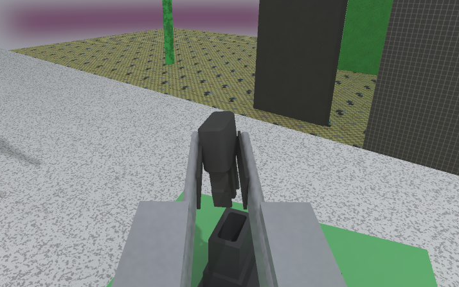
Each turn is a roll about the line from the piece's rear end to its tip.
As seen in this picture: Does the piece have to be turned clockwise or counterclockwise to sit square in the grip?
Counterclockwise
